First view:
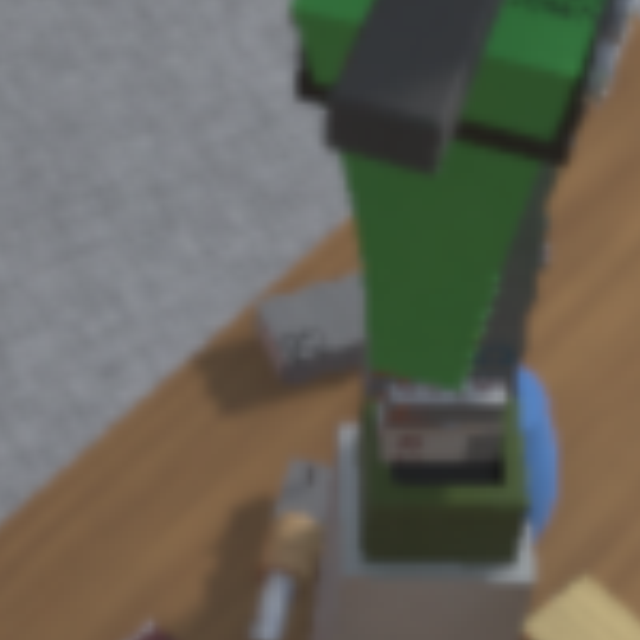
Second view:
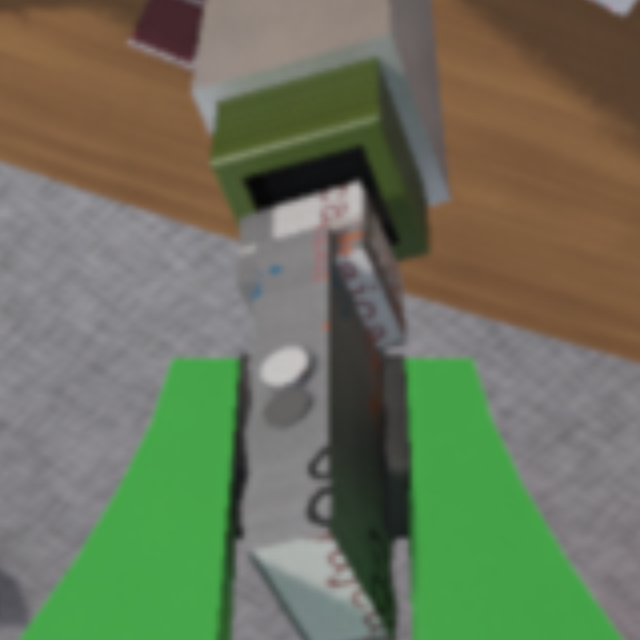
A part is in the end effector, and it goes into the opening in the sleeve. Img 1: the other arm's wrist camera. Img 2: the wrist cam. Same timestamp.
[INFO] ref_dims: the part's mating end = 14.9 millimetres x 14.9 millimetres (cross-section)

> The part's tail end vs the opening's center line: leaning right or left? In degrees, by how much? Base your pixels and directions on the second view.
0.7° right
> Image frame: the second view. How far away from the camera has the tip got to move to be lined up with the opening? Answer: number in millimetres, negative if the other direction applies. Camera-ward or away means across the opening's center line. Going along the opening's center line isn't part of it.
-2.1
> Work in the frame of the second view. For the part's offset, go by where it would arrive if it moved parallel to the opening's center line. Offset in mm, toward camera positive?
-2.1 mm
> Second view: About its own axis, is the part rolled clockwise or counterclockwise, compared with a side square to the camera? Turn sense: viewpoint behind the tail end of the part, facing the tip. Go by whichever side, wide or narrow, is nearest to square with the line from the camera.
Counterclockwise
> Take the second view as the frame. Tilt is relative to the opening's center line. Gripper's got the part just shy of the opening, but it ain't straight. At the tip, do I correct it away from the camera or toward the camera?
Away
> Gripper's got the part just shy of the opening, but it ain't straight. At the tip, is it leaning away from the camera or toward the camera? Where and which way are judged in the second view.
Toward
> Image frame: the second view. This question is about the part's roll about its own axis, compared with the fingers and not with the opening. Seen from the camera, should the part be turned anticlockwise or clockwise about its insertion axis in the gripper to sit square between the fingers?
Clockwise
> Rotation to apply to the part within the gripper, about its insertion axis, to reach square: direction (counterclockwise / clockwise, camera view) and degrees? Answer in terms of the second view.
clockwise, 20.3°
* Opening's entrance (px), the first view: (445, 440)
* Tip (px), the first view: (433, 418)
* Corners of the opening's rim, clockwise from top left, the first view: (386, 394), (498, 397), (506, 487), (391, 484)
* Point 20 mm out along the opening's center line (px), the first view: (464, 343)
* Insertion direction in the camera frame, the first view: [0.01, 0.61, 0.80]
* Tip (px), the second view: (322, 244)
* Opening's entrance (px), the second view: (321, 210)
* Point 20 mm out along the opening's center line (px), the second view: (319, 316)
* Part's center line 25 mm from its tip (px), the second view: (322, 390)
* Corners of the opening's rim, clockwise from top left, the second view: (240, 177), (362, 144), (401, 243), (283, 274)
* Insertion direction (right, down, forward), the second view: [0.00, -0.45, 0.89]
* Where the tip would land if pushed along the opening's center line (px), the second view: (323, 225)
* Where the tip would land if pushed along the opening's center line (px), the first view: (430, 436)
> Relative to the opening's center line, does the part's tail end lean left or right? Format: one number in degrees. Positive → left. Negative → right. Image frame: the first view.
2.0
